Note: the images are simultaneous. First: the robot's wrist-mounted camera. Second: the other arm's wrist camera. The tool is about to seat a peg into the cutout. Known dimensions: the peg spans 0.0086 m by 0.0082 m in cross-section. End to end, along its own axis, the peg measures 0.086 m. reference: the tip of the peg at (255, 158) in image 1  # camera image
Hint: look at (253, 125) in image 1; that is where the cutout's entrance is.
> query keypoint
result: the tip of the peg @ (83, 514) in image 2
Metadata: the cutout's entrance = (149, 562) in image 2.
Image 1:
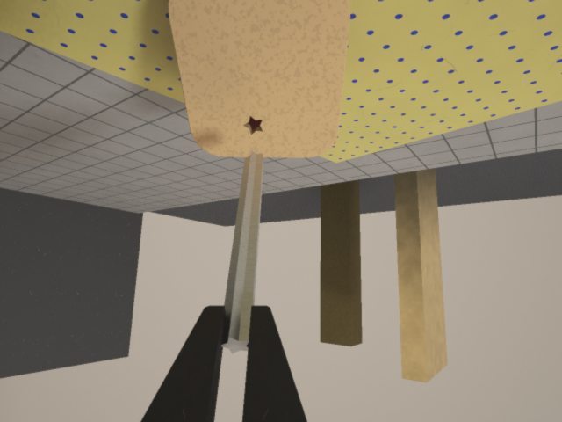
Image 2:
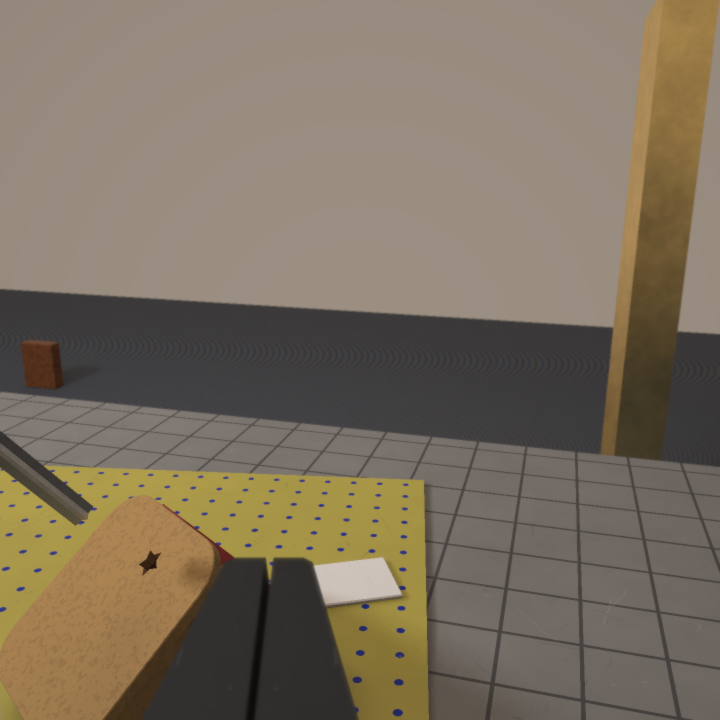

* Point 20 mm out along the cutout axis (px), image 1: (249, 144)
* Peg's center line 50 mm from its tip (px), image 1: (246, 241)
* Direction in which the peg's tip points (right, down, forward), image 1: [0.00, -0.66, 0.75]
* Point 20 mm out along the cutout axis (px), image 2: (113, 536)
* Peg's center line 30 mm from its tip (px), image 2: (20, 464)
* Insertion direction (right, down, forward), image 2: [0.47, 0.63, 0.61]
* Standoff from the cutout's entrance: 33.1 mm
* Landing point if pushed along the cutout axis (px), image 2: (144, 558)
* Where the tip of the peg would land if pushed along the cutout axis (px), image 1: (261, 124)
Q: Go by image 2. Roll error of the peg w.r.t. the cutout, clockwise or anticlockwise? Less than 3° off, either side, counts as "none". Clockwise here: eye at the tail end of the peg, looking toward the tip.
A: none
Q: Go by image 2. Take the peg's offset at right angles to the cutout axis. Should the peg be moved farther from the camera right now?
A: No
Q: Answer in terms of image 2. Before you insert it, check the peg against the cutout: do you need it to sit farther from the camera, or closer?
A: Closer
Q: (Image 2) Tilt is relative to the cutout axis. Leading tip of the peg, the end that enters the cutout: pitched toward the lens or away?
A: Toward the lens
